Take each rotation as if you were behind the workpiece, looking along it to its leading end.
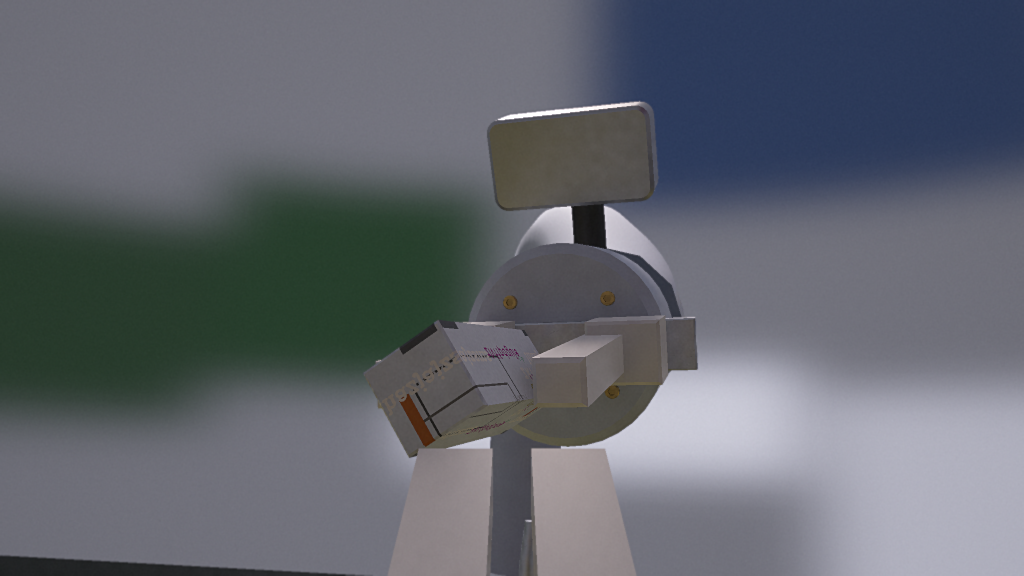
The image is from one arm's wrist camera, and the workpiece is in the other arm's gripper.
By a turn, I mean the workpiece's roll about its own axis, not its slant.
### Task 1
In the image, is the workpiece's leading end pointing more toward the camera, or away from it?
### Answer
Toward
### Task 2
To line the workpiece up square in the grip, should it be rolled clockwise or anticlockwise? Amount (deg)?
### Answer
31 degrees anticlockwise
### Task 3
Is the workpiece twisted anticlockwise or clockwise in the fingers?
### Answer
Clockwise
